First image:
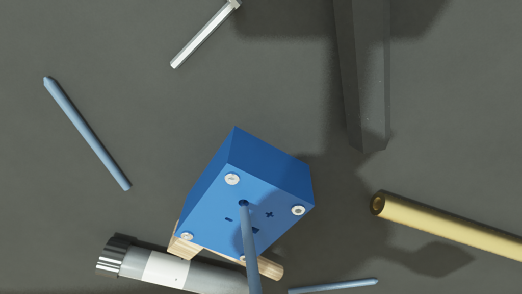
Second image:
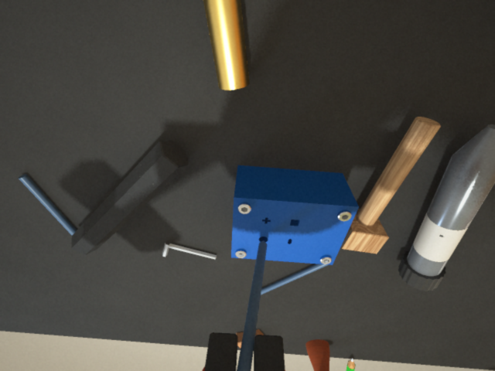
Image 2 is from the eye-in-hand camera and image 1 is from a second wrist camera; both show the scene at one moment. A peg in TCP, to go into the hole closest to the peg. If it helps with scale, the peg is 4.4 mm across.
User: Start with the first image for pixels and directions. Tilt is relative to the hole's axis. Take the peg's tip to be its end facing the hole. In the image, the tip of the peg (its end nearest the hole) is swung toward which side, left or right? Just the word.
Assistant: left

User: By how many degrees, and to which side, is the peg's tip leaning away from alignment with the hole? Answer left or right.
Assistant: 10.8 degrees, left

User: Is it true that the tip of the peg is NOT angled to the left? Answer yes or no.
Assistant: no

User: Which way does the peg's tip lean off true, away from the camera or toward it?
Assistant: Away
